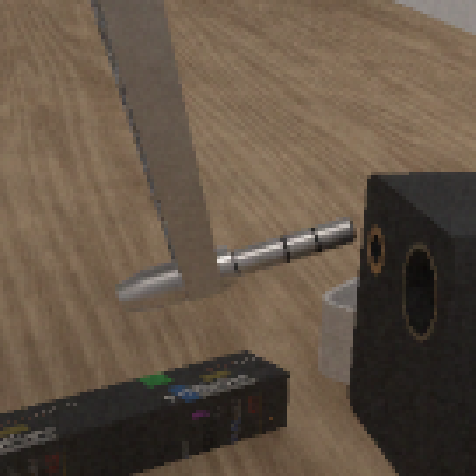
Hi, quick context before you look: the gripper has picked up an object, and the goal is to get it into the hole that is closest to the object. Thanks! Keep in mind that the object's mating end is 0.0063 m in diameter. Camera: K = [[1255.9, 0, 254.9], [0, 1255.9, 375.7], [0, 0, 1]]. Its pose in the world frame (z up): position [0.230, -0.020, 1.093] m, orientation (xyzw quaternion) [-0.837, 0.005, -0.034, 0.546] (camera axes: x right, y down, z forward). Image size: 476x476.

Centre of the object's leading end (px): (353, 228)
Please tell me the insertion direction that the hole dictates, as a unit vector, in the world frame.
[0.98, 0.19, 0.00]
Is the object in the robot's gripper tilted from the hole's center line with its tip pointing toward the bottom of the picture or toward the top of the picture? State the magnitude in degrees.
Up, 15°
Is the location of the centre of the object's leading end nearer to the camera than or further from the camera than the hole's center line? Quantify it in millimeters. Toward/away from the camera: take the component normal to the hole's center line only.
Hard to tell from this view: probably between 5.0 mm nearer and 6.0 mm further. A closer look or another angle would help.
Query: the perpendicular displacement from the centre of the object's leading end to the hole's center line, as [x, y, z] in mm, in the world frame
[1.0, -5.1, -3.6]
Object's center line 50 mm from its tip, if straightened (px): (143, 233)
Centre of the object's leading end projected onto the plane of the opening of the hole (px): (370, 228)
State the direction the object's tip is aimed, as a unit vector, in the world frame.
[0.95, 0.15, 0.28]
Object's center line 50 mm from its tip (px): (150, 289)
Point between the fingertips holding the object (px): (200, 284)
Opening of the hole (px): (376, 249)
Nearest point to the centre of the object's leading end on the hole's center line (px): (358, 250)
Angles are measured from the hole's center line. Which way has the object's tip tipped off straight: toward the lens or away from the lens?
Toward the lens, by 7°.
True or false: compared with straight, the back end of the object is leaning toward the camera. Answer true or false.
false
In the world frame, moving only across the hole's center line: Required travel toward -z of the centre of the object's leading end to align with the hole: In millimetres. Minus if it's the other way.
+3.6
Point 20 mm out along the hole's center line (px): (293, 251)
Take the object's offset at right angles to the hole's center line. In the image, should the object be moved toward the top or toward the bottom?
Bottom
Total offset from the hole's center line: 6.3 mm
